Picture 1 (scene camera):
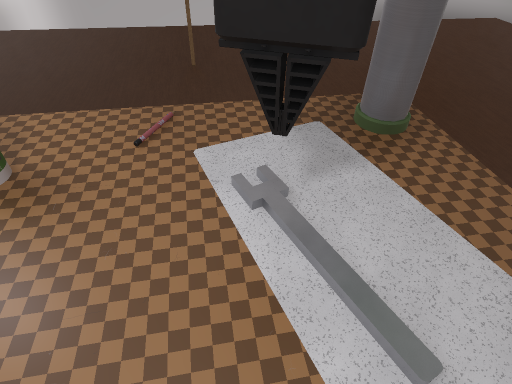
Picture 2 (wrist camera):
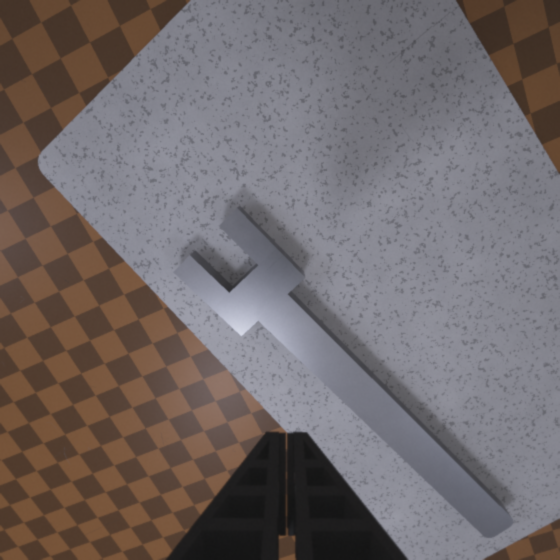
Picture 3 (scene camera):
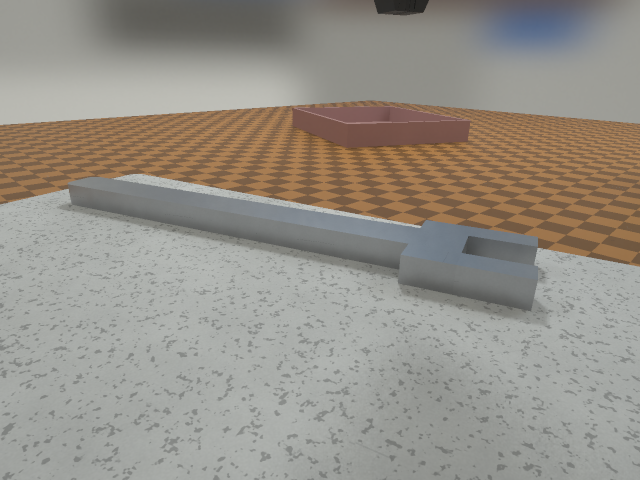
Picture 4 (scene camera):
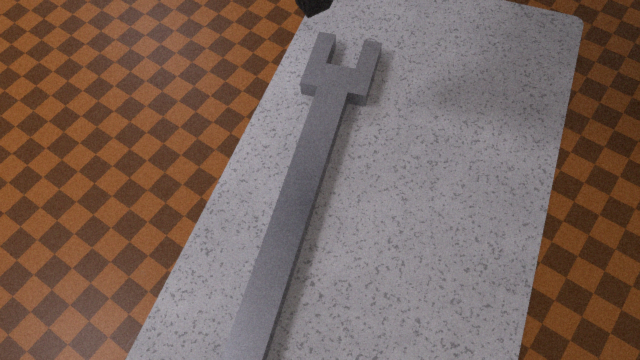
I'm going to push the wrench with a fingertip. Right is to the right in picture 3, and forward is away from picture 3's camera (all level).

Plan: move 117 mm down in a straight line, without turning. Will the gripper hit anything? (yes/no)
yes
